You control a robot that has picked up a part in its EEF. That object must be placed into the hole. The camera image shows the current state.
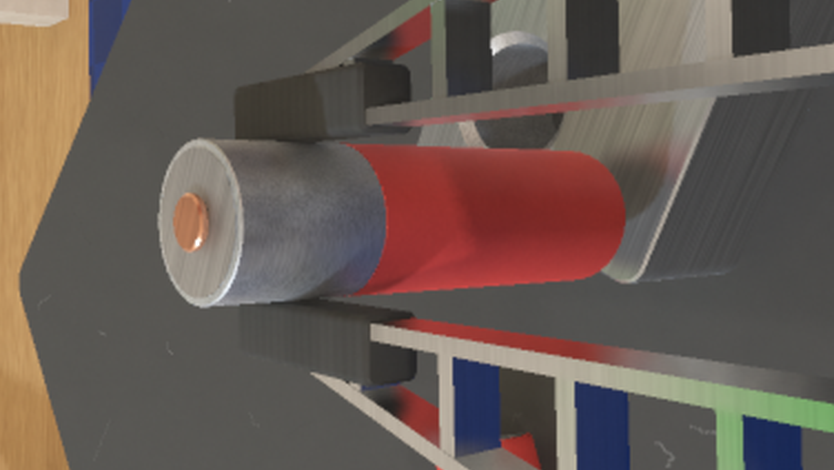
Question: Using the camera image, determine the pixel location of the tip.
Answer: (568, 215)
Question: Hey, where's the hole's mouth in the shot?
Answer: (509, 100)
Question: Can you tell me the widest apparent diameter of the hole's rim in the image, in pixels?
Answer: 117 px
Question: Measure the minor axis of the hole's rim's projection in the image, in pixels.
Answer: 93 px
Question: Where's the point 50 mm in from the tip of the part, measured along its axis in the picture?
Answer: (323, 220)
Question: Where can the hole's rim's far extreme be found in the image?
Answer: (464, 102)
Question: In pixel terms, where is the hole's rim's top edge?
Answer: (510, 42)
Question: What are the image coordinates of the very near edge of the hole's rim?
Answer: (558, 98)
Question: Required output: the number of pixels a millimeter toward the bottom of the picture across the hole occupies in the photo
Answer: 5.4
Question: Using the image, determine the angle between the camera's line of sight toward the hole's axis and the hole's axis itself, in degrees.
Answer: 40 degrees
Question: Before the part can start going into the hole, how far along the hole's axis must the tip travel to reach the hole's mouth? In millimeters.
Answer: 8 mm
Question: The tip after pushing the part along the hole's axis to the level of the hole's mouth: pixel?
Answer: (599, 214)
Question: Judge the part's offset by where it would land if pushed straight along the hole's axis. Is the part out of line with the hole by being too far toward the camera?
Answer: Yes
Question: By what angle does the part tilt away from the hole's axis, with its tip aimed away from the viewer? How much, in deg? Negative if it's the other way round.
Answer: -1
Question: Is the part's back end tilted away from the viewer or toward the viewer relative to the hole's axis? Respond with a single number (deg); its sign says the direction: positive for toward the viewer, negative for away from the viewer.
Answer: -1
